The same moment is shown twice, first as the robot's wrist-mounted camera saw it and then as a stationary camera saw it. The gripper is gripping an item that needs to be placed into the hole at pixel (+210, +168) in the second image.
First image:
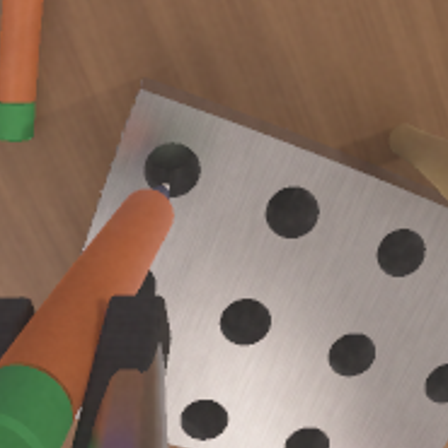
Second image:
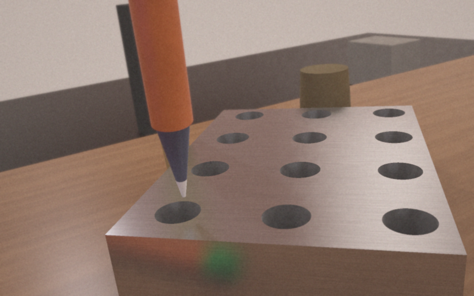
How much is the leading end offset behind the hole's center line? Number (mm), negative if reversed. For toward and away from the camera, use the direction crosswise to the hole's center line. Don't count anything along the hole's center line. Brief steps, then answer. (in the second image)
The second image: leading end at (183, 196), hole at (210, 168)
The first image: leading end at (166, 185), hole at (292, 212)
Let g be the gap along the axis, d the offset away from the second image's camera, and s the offset to the right in the second image
s ≈ -12.6 mm
In the second image it looks -9.2 mm out along the axis: 0.92 g + 0.38 d + 0.01 s = -9.2
In the first image it looks -28.3 mm across the axis (right is positive): 0.84 d - 0.54 s = -28.3
Solving: g = 7.4 mm, d = -41.8 mm
Final answer: -41.8
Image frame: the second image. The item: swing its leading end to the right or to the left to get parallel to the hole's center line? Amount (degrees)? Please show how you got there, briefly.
Leading end at (183, 196)
50 mm back along its center line: (164, 73)
If it were straight, that would be at (164, 66)
The difference has a component of 0.3 px to the right
At about 2.99 px/mm, that's 0.3 / 2.99 = 0.1 mm
Its tail end leans asin(0.1 / 50) = 0° that way
Final answer: 0 degrees
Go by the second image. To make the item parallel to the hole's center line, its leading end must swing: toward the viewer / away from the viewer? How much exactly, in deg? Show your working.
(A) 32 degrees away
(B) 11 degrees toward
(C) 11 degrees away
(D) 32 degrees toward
If it were straight, the item would be seen about 65° from end-on
It's seen about 54° from end-on
Its tail end leans 65 - 54 = 11° toward the viewer, so its leading end points away from the viewer
Final answer: B
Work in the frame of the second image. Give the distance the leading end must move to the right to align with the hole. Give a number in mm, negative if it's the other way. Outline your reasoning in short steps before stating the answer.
Leading end at (183, 196), hole at (210, 168)
Gap along the axis ≈ 7.4 mm
Pushed straight in, it lands at (186, 213)
Its miss has a component of 29.2 px to the left
Scale that way ≈ 2.32 px/mm
Offset = 29.2 / 2.32 = 12.6 mm
Final answer: 12.6
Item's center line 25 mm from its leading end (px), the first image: (152, 207)
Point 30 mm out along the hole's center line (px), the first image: (310, 240)
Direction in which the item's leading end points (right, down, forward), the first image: [0.00, -0.40, 0.91]
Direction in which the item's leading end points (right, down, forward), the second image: [0.07, 0.86, 0.51]
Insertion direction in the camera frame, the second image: [0.09, 0.93, 0.35]
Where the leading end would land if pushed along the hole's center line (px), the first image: (166, 180)
